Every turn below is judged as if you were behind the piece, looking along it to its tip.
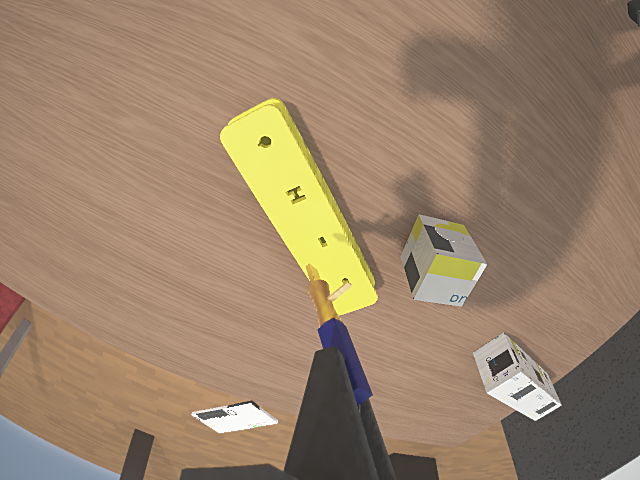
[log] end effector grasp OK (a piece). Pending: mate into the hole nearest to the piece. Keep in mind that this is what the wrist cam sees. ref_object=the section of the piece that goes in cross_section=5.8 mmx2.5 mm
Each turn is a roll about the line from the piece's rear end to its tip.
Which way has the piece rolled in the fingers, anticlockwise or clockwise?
Anticlockwise
